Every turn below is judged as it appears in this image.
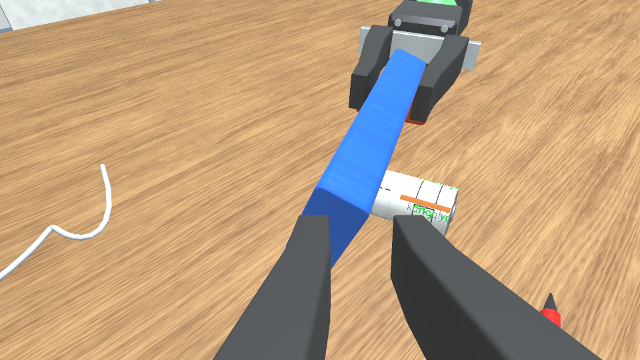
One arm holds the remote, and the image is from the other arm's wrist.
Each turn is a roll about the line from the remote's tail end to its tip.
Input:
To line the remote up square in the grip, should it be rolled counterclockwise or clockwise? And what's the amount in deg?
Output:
19° counterclockwise
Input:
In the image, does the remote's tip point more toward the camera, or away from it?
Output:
Toward
